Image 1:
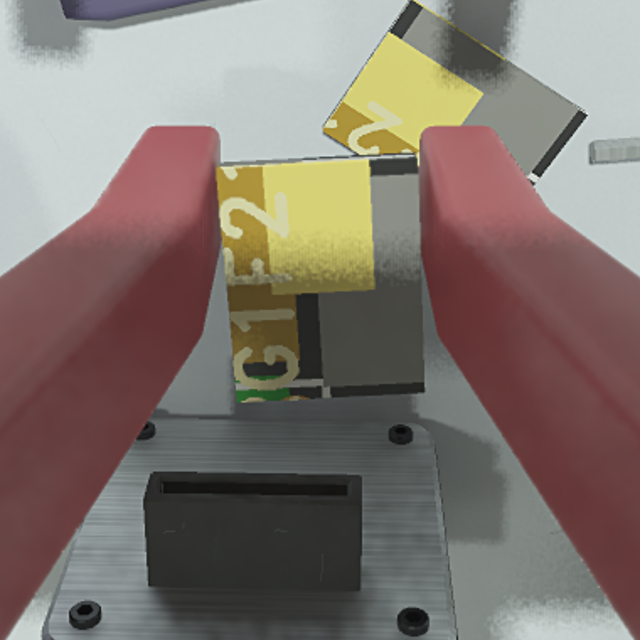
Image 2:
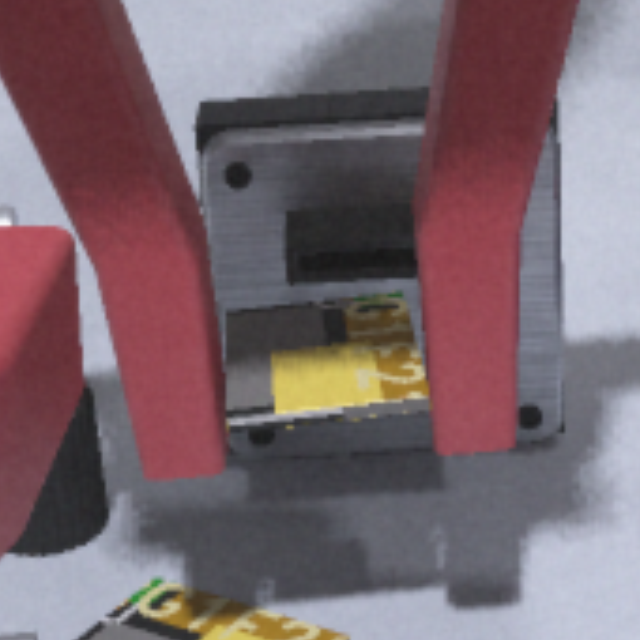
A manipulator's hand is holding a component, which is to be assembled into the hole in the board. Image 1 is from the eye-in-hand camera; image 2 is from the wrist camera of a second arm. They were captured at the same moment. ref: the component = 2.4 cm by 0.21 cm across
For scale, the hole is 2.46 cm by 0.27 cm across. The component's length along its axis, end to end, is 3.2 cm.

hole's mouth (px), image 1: (254, 485)
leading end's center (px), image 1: (330, 394)
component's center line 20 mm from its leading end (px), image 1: (322, 251)
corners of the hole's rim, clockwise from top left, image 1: (162, 478), (347, 481), (347, 493), (159, 490)
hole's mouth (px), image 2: (385, 259)
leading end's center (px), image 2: (315, 307)
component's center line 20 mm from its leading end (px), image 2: (323, 371)
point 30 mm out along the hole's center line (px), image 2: (393, 347)
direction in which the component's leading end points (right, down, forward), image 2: [-0.08, -0.37, 0.93]
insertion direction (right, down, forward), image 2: [-0.03, -0.37, 0.93]
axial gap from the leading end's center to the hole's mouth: 13 mm
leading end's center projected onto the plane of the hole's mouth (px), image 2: (315, 271)
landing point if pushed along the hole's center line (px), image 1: (330, 481)
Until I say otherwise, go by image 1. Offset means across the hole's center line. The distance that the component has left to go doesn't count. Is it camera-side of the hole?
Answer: No.
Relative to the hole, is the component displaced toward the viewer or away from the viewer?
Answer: Away from the viewer
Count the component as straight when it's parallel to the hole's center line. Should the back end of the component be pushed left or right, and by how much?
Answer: Right, 3.2°
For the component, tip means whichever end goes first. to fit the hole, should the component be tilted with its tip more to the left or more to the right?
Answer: left
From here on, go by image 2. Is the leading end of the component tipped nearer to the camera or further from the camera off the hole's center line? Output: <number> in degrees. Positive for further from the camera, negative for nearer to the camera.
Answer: 0.0
